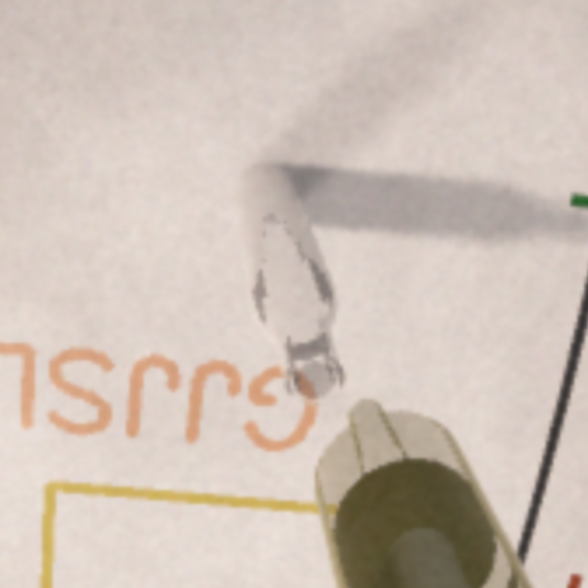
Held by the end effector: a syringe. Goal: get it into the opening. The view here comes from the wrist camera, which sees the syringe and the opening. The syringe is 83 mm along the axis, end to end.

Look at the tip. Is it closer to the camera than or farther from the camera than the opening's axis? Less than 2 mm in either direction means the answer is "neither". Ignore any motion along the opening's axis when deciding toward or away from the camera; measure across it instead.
closer
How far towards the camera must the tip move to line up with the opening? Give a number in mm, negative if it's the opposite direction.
-4.5
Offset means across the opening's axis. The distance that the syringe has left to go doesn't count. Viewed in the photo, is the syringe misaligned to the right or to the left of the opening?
Right
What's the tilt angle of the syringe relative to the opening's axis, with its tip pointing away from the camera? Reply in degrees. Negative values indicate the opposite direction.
0.6
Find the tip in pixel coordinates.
[365, 415]
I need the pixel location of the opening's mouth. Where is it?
[314, 380]
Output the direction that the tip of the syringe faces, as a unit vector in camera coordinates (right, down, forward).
[-0.02, -0.48, 0.88]
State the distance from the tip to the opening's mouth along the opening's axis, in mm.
24.7
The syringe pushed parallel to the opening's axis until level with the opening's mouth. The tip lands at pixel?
[340, 341]
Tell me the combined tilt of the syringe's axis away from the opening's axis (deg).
1.1
